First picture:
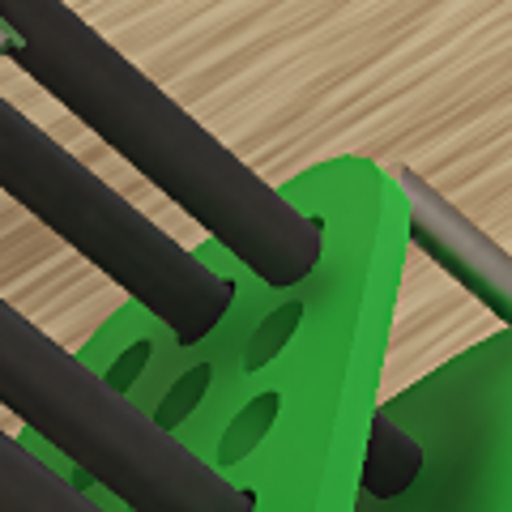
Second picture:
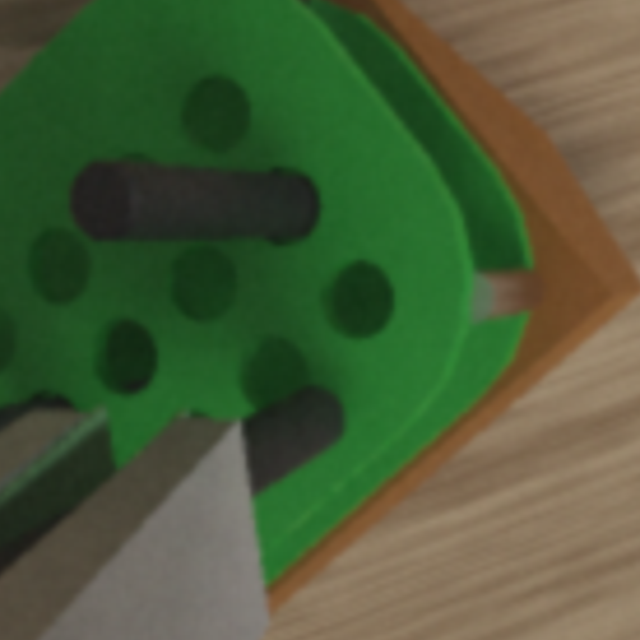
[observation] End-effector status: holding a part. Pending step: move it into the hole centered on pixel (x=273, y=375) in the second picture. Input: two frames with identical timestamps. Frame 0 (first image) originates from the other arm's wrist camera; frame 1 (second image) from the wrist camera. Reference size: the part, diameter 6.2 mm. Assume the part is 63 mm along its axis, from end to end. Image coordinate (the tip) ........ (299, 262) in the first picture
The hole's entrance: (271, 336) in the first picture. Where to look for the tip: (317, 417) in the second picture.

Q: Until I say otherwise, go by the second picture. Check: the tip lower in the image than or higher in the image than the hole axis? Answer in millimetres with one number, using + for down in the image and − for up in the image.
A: +5

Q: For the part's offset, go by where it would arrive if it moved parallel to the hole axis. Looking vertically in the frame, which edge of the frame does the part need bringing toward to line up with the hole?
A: The top edge

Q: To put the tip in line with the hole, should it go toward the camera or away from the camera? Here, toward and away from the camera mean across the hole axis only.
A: away

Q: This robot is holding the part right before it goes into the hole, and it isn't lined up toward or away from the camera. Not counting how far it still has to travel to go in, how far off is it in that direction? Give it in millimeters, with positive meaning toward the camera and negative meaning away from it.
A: +5 mm

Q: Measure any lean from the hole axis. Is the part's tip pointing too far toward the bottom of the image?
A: No

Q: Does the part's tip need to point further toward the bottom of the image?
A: Yes

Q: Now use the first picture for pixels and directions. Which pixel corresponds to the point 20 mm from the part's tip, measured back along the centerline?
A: (131, 114)

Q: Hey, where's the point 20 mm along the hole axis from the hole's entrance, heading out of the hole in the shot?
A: (96, 190)

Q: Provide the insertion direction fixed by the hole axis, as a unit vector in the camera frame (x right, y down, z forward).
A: [0.73, 0.63, 0.27]

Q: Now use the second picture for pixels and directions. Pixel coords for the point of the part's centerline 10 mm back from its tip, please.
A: (278, 439)

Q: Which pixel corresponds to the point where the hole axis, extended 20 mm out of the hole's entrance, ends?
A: (188, 394)

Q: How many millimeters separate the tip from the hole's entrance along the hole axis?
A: 3 mm

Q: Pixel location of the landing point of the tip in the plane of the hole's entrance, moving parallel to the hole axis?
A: (328, 413)

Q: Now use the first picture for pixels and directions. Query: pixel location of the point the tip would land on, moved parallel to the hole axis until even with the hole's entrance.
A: (326, 284)
